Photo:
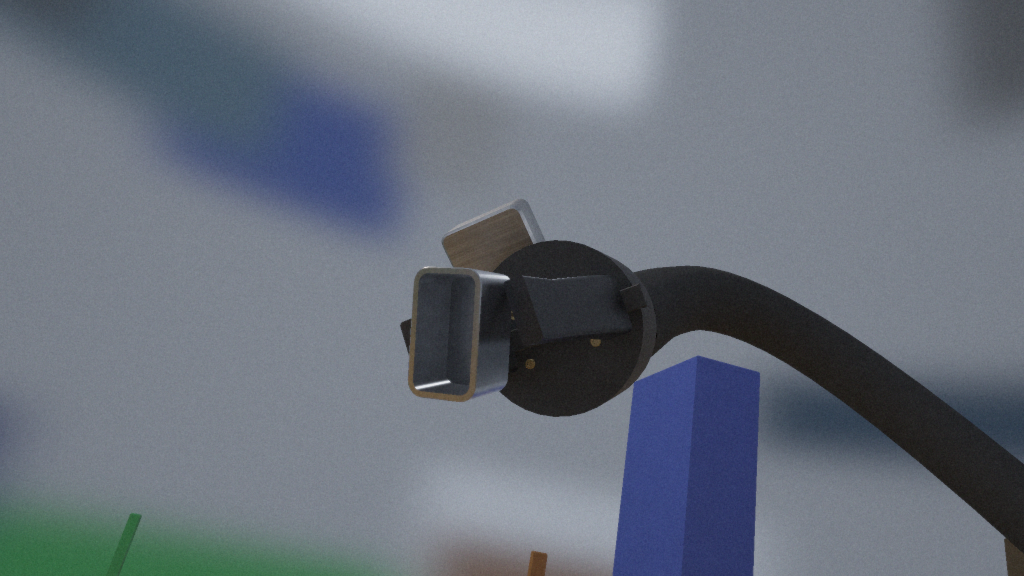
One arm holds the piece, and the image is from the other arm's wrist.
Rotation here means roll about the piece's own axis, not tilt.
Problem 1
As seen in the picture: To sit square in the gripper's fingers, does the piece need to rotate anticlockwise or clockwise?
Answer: anticlockwise
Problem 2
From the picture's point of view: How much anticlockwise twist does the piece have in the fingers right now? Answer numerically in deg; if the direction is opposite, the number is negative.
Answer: -22.9
